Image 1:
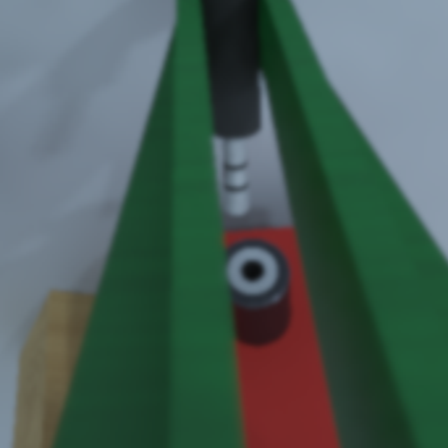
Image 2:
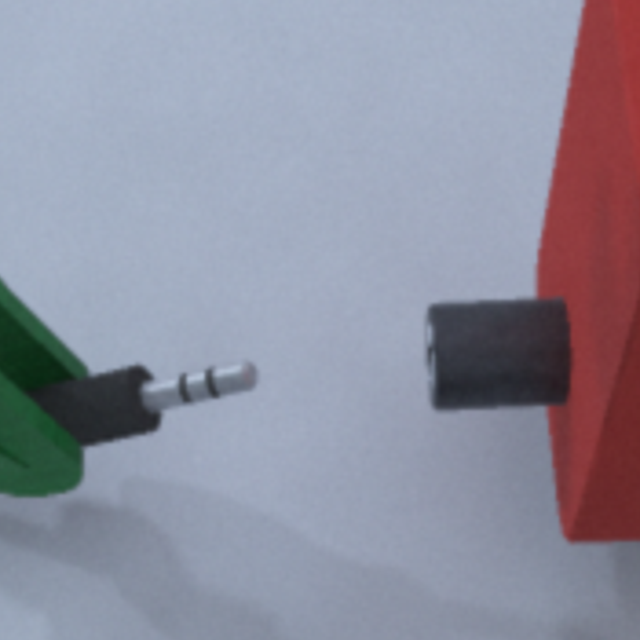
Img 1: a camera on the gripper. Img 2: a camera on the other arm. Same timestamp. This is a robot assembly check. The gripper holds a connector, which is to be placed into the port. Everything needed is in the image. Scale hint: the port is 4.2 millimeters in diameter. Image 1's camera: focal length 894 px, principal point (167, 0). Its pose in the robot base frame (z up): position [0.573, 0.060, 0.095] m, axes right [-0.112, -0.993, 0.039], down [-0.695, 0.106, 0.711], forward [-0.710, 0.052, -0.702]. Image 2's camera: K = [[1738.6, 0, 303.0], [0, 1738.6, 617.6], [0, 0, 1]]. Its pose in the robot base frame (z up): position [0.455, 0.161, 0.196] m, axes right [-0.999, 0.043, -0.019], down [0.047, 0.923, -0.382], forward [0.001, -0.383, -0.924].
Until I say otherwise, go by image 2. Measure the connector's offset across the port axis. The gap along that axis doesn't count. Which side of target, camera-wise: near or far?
Near.

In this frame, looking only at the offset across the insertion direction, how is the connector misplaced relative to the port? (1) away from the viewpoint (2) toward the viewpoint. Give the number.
2

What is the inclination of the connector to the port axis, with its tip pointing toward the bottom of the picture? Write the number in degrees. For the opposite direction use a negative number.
-9

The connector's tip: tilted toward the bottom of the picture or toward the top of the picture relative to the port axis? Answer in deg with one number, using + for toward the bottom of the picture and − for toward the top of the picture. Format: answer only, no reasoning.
-9

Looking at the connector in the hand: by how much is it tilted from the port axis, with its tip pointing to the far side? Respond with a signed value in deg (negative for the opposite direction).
-23

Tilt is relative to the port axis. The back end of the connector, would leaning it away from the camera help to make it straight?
No

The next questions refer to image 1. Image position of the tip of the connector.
(236, 210)

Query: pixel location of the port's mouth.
(252, 270)

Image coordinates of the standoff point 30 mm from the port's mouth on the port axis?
(243, 166)

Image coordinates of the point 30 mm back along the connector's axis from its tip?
(229, 19)

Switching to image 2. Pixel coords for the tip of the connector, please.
(253, 373)

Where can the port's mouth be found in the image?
(430, 357)

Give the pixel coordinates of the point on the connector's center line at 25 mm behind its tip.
(64, 417)

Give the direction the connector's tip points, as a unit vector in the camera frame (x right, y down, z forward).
[0.90, -0.15, -0.40]

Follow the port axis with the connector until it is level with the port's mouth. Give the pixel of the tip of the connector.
(431, 365)

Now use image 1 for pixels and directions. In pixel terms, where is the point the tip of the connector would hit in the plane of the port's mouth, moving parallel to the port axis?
(243, 276)
